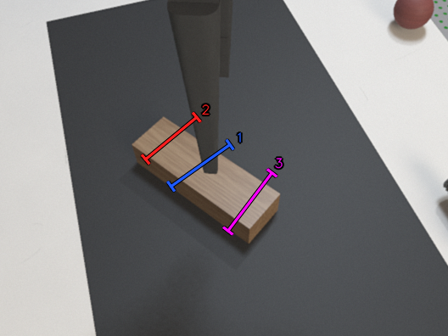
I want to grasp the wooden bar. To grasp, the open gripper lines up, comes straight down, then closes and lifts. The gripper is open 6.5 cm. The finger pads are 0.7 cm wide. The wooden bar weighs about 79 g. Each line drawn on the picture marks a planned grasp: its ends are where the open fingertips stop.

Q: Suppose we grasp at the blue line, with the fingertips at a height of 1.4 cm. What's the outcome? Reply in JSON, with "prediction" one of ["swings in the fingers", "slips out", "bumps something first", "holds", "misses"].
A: {"prediction": "holds"}
